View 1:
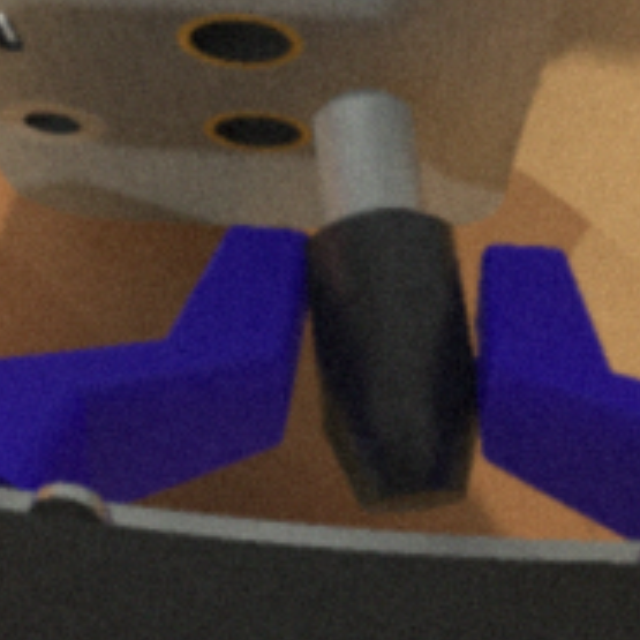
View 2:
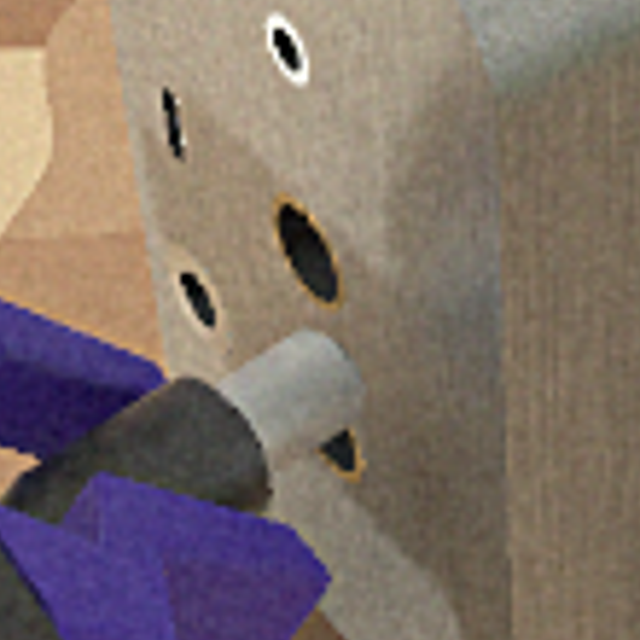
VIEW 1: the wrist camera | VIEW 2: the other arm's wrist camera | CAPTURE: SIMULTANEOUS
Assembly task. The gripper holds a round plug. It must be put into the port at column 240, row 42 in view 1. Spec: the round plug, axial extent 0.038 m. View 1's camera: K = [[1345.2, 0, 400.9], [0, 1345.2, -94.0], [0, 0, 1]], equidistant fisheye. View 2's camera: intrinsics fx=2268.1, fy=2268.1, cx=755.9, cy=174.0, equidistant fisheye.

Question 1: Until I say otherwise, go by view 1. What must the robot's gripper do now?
Tilt the round plug's back end 8° left and 5° away from the camera, pivoting on its tip. Move the round plug 12 mm left and 2 mm toward the camera. Then push it straight in.
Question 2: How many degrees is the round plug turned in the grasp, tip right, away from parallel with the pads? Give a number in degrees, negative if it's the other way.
-11
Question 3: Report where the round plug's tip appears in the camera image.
[360, 105]
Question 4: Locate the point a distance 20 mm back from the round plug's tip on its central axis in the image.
[387, 304]
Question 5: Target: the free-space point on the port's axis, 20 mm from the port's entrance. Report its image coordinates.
[226, 244]
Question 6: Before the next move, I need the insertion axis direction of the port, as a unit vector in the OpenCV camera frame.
[0.01, -0.86, 0.52]
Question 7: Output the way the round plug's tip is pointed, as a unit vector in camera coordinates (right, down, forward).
[-0.13, -0.81, 0.58]
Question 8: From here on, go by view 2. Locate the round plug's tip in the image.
[337, 369]
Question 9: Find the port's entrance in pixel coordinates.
[307, 252]
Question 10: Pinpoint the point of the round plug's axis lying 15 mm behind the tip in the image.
[208, 452]
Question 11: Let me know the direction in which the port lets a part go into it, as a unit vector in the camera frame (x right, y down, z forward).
[0.73, -0.41, 0.54]
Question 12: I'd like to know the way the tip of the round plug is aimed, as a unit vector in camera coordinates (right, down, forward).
[0.62, -0.42, 0.66]
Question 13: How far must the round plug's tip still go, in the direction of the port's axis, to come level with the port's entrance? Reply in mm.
5 mm
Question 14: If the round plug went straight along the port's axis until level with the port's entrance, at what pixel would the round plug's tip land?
[383, 343]
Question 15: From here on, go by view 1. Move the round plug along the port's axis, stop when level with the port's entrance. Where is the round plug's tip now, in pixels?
[362, 56]
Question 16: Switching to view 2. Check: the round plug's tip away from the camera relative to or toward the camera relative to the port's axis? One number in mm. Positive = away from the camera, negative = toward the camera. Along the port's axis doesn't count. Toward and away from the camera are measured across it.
-6
